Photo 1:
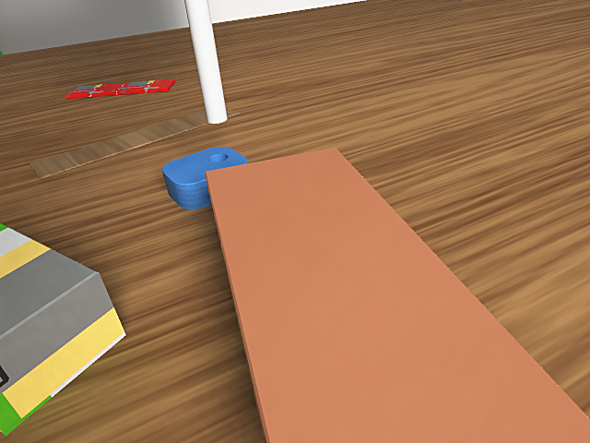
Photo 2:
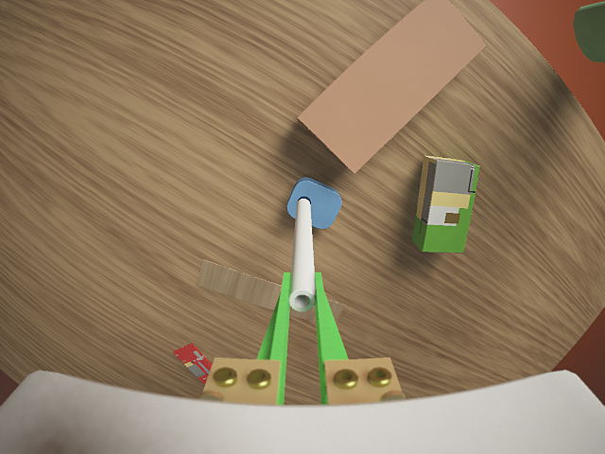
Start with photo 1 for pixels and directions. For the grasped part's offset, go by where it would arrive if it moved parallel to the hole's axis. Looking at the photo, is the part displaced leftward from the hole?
No

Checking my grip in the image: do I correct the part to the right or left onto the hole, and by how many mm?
Left, 3.3 mm

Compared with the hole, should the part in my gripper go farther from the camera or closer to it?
It should go farther from the camera.

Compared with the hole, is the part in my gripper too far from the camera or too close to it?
It's too close to the camera.

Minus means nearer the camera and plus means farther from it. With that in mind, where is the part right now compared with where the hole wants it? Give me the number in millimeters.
-2.3 mm
